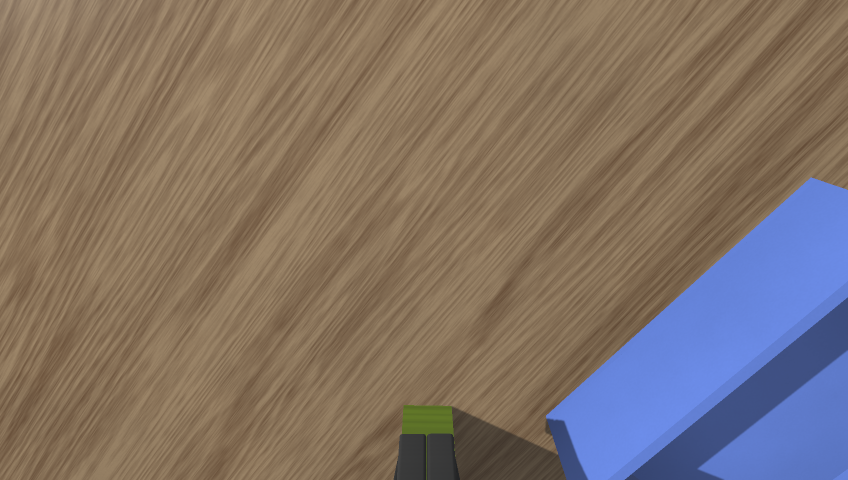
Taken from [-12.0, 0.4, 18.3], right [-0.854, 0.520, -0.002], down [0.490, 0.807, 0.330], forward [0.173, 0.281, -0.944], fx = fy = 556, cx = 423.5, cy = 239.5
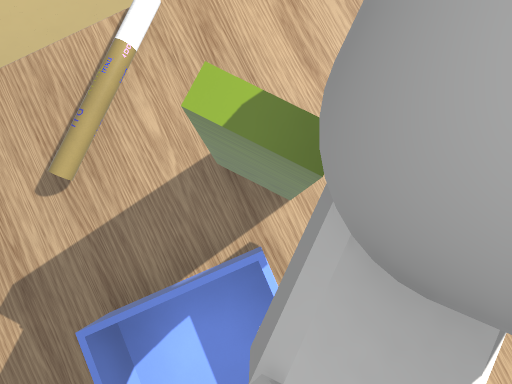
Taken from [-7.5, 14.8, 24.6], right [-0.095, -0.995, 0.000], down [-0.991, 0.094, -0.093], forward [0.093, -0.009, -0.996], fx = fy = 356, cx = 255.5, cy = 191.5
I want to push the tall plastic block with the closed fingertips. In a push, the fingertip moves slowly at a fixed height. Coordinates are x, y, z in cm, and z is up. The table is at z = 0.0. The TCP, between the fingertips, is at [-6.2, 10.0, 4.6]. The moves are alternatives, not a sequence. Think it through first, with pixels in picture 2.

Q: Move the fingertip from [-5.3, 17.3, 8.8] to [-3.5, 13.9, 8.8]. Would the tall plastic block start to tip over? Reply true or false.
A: Center of mass: [260, 152]
Path: [195, 182] to [265, 135]
The push is 8.8 cm up, and the edge of the base is 1.1 cm past the center of mass.
Tipping takes table friction over about 0.1, and most tables have more.
Answer: true

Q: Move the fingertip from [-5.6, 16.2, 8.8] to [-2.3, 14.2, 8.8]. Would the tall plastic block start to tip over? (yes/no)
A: Center of mass: [260, 152]
Path: [219, 185] to [258, 111]
The push is 8.8 cm up, and the edge of the base is 1.0 cm past the center of mass.
Tipping takes table friction over about 0.1, and most tables have more.
Answer: yes
